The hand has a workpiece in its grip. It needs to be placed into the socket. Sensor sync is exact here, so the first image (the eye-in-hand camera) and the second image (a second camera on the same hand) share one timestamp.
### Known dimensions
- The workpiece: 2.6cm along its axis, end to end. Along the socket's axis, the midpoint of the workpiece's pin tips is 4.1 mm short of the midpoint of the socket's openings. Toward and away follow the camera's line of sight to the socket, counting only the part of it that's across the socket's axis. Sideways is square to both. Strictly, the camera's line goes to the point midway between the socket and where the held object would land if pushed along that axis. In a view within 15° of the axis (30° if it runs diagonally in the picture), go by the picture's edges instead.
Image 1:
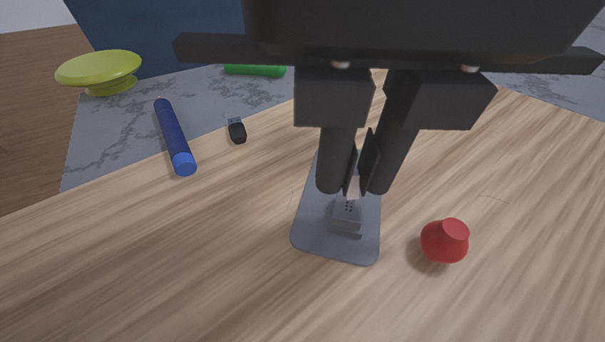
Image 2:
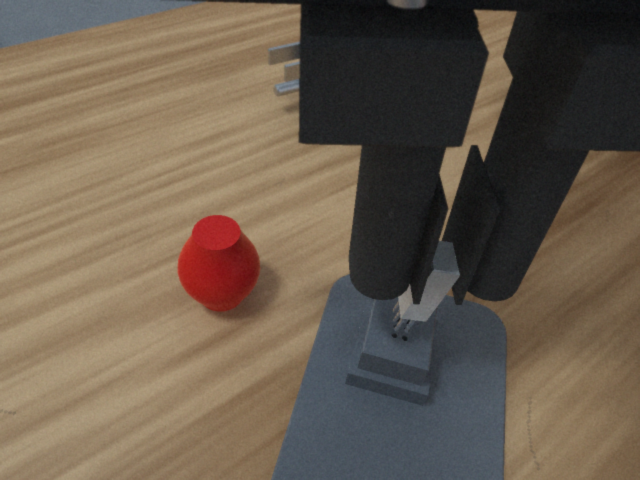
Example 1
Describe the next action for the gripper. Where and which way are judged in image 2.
Swing the workpiece's back end 8° to the left, pivoting on its leading end. Twist it 15° clockwise, as seen from its back end. Shift the workpiece 1.0 mm to the right and 1.0 mm further from the camera. Then push it straight in.

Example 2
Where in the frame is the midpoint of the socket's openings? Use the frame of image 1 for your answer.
(348, 206)

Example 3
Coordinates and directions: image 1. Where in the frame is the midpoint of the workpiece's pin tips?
(351, 201)

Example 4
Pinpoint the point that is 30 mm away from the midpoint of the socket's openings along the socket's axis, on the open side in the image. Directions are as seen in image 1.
(357, 171)

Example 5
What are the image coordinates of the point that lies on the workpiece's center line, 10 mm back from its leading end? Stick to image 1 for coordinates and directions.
(351, 190)

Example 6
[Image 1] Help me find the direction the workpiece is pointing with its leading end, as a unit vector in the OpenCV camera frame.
[0.16, 0.69, 0.71]

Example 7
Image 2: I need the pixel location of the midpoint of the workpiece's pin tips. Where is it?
(399, 320)

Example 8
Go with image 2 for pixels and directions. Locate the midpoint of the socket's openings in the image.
(401, 328)

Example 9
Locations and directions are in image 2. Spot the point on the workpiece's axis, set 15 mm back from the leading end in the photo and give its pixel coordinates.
(423, 286)

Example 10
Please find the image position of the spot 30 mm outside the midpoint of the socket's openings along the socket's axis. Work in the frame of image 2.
(430, 250)

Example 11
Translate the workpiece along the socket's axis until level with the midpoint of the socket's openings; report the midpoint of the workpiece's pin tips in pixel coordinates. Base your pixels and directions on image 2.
(396, 330)

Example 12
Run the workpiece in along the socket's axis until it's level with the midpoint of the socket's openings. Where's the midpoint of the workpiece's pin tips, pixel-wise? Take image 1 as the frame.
(350, 205)
